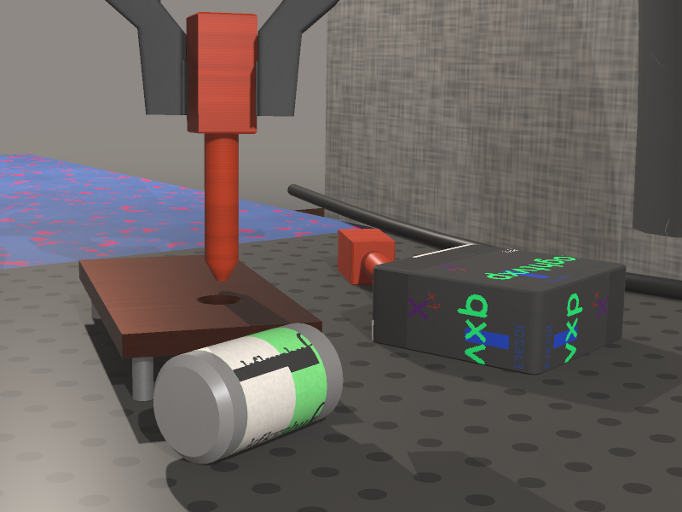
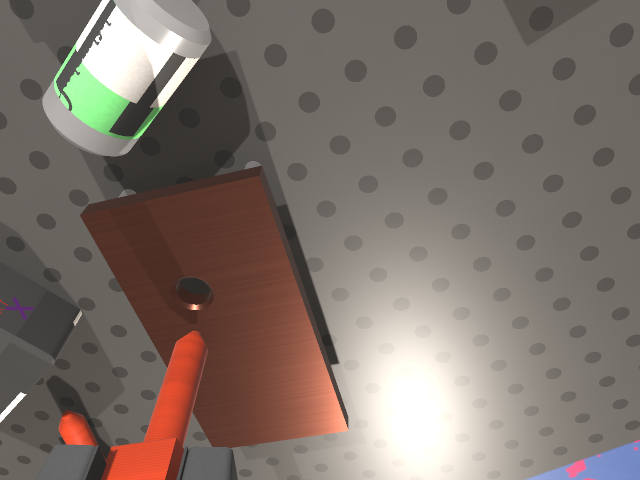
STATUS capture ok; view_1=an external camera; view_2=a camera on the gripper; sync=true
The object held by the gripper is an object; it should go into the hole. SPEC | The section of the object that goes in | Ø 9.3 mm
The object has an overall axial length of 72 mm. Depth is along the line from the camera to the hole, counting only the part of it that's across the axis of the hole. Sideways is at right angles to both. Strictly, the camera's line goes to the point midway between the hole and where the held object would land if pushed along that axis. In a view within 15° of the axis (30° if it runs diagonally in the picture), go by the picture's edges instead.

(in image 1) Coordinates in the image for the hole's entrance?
[219, 299]
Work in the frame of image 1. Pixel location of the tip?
[221, 280]
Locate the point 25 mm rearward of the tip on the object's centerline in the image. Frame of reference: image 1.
[221, 190]
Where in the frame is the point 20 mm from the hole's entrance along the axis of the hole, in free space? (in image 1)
[218, 225]
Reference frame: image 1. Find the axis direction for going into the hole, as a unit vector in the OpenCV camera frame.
[-0.02, 0.98, 0.17]
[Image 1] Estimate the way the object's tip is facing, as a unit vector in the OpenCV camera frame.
[-0.01, 0.99, 0.13]
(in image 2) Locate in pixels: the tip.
[195, 334]
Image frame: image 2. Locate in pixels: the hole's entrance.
[192, 293]
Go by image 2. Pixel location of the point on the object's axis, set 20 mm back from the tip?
[179, 389]
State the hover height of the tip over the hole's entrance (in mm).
2.5
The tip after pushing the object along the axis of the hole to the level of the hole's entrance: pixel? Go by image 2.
[197, 328]
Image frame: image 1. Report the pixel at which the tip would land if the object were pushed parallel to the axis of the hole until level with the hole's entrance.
[221, 289]
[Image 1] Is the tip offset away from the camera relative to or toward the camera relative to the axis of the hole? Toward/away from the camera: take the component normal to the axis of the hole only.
Away
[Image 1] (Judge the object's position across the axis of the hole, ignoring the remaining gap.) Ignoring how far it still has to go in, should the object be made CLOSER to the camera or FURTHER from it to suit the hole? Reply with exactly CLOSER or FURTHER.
CLOSER
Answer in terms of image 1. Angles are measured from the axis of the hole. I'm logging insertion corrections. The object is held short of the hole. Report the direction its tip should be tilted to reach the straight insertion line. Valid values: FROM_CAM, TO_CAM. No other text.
FROM_CAM
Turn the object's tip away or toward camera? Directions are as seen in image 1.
away
